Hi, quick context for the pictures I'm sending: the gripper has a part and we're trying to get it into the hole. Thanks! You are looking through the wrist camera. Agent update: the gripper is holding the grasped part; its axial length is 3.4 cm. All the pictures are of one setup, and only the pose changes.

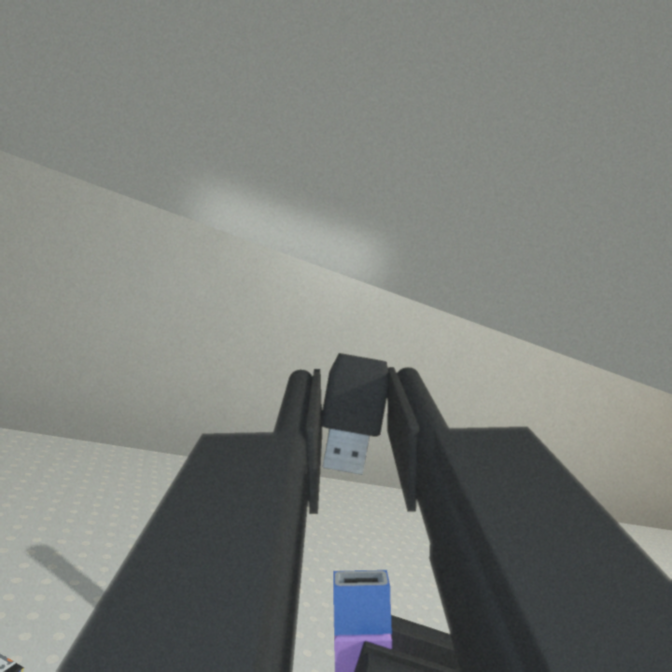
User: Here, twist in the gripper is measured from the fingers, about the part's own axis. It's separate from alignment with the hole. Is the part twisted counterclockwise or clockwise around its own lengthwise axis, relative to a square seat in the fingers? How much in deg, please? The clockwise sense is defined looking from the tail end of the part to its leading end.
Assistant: 0°
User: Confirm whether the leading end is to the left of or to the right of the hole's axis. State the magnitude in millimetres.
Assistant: 4.7 mm left
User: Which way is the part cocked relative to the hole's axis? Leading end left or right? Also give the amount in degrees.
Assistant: 11° left
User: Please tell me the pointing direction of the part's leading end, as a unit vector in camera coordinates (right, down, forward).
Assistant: [-0.18, 0.98, 0.01]

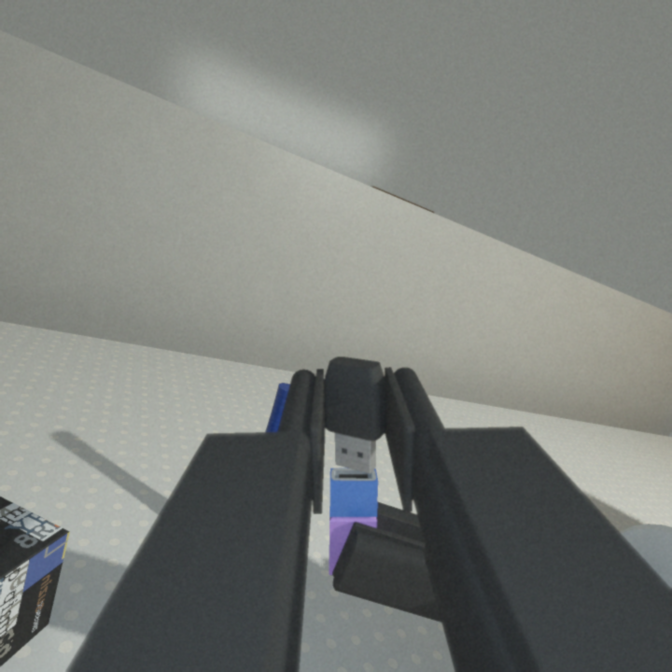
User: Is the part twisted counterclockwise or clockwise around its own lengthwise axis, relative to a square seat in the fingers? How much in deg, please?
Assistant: 28° clockwise
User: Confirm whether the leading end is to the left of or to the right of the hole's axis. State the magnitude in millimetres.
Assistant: 0.5 mm right
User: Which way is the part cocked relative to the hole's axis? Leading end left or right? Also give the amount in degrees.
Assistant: 2° right
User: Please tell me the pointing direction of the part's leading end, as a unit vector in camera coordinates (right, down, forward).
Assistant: [0.02, 0.97, 0.25]

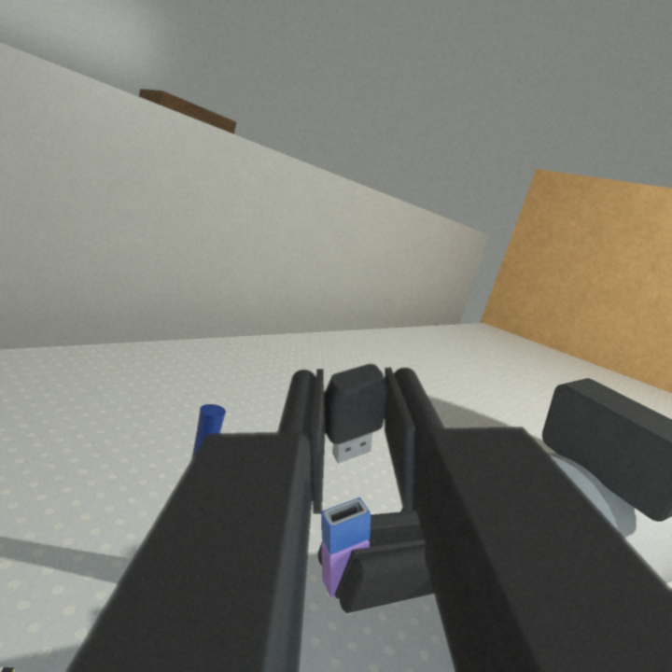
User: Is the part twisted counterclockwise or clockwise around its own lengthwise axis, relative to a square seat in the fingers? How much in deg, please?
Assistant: 24° counterclockwise
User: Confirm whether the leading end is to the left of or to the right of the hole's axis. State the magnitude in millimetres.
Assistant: 1.6 mm right
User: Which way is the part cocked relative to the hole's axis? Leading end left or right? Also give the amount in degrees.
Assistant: 2° left
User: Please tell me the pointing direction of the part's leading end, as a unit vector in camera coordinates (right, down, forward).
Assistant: [-0.03, 0.80, 0.60]

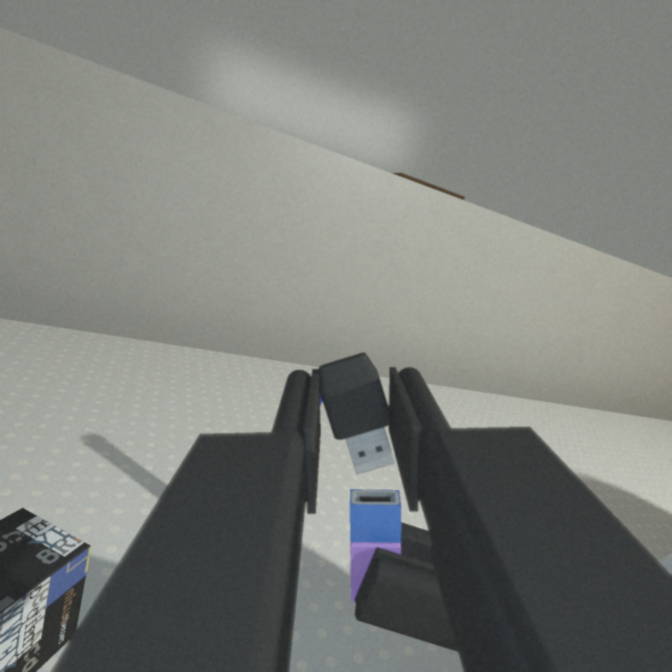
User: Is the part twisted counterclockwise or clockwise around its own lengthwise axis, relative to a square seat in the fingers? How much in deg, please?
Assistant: 1° clockwise
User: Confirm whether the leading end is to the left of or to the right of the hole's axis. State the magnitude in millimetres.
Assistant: 0.1 mm right
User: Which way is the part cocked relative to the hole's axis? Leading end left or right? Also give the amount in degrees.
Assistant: 17° right
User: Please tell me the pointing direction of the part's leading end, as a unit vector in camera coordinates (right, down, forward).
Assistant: [0.30, 0.95, 0.08]

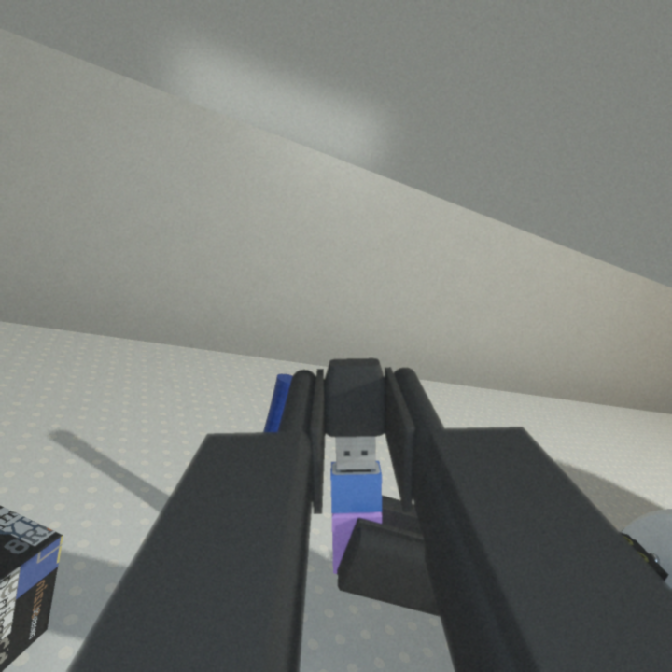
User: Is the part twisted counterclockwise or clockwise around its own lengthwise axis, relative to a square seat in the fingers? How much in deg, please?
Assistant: 0°
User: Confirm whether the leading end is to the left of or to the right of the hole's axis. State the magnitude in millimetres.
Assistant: 0.0 mm
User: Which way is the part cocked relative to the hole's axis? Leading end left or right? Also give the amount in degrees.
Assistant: 0°
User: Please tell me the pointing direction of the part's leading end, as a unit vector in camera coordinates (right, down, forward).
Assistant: [0.02, 0.97, 0.25]

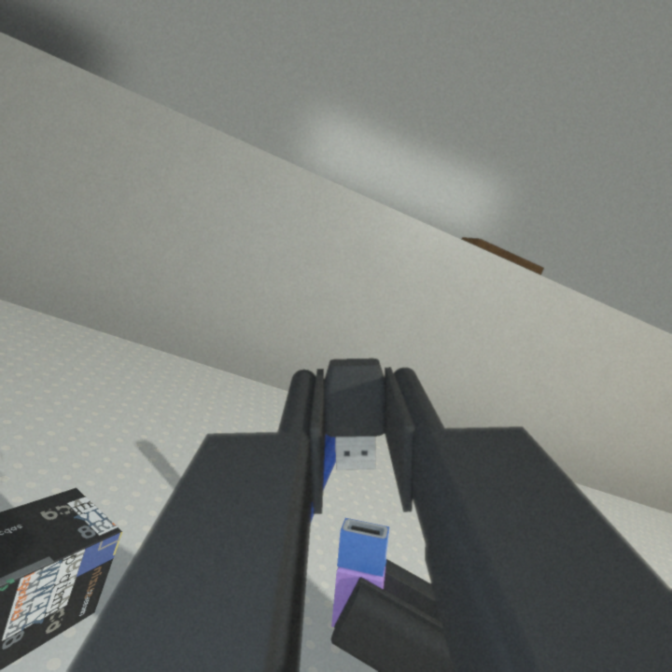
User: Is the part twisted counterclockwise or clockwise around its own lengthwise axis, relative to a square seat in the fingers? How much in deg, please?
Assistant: 0°
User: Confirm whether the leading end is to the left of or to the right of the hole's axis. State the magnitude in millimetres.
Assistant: 5.0 mm left
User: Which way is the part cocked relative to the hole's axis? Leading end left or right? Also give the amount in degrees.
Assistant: 5° right
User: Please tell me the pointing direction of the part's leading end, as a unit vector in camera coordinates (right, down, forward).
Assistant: [0.02, 0.97, 0.25]
